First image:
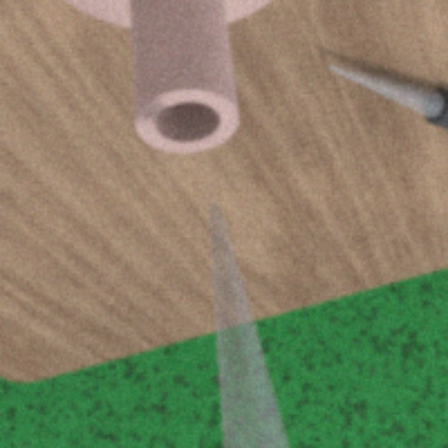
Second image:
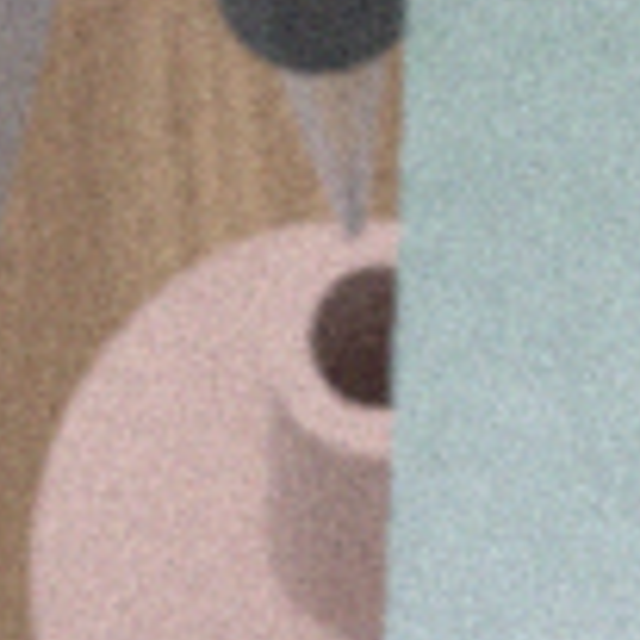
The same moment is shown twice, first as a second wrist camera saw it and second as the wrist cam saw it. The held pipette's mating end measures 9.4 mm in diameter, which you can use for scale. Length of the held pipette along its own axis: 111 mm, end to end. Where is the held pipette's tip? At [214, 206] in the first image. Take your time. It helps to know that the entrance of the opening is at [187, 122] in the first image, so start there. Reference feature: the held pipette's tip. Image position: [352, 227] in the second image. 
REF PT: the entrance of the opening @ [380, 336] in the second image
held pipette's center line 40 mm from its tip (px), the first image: [251, 422]
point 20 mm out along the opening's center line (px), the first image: [195, 214]
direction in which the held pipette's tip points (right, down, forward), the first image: [-0.25, -0.74, 0.62]
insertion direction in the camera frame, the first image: [-0.19, -0.80, 0.56]
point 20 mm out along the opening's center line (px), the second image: [391, 238]
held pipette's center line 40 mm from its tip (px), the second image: [328, 22]
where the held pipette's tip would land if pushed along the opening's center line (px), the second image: [344, 316]
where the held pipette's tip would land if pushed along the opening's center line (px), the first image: [205, 124]
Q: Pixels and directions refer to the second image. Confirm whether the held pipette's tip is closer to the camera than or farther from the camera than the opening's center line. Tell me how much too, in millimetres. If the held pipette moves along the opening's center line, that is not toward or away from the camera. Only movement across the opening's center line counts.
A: farther, 1.3 mm
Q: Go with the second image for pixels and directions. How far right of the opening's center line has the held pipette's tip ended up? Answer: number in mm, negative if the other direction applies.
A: -3.1
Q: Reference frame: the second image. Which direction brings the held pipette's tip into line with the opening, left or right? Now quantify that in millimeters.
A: right, 3.1 mm
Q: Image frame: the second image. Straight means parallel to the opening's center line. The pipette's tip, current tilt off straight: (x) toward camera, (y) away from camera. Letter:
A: y
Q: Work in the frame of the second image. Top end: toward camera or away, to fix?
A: away
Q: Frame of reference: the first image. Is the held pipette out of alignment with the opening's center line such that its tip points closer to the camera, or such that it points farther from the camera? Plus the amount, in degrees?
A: farther, 5°
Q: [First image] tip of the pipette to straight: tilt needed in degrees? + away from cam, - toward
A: -5°
